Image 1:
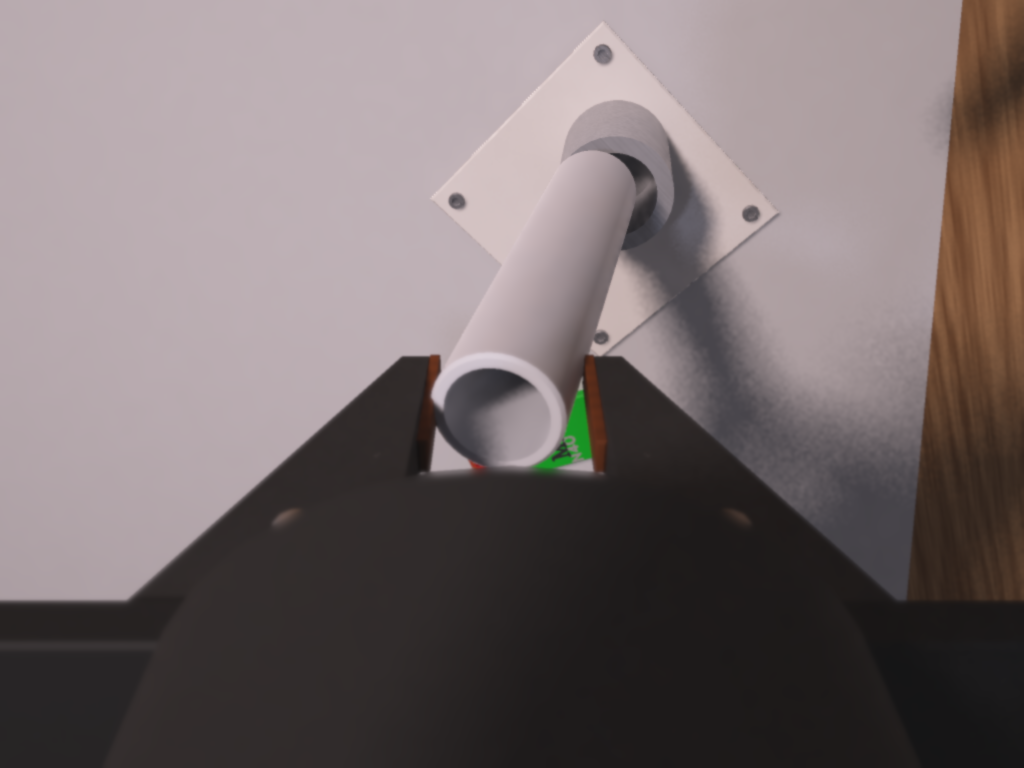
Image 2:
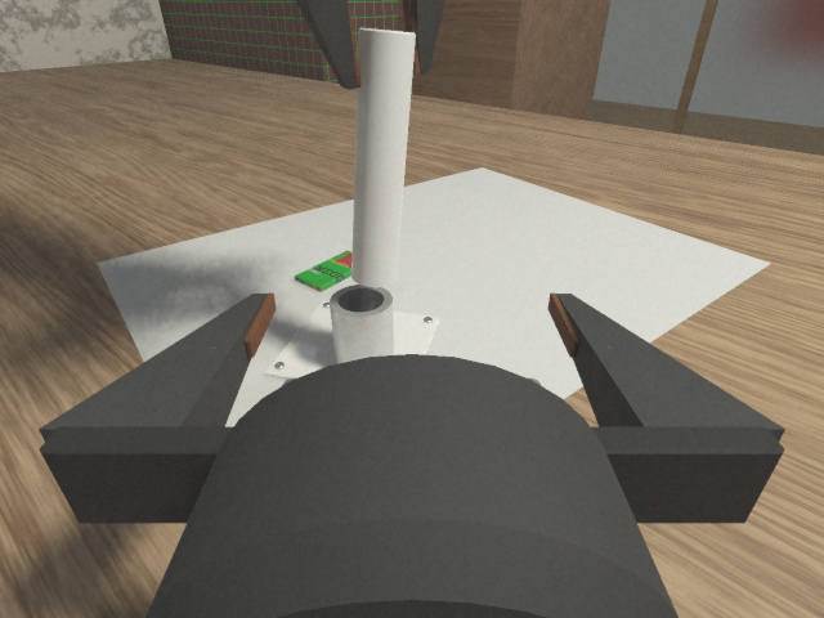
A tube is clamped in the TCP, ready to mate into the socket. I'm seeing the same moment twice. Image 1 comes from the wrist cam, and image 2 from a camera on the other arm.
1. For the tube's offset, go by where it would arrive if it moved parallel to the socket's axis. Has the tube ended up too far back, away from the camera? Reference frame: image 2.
No
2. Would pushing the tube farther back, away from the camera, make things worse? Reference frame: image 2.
No
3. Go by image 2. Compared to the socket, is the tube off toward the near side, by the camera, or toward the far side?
Toward the near side, 2.5 mm.
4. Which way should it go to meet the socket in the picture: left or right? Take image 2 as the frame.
Left
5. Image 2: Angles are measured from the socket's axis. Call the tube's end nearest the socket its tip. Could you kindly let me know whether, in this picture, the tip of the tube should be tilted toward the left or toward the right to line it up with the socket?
The tip should be tilted toward the right.
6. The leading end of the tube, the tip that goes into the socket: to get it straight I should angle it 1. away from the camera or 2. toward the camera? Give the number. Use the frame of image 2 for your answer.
1
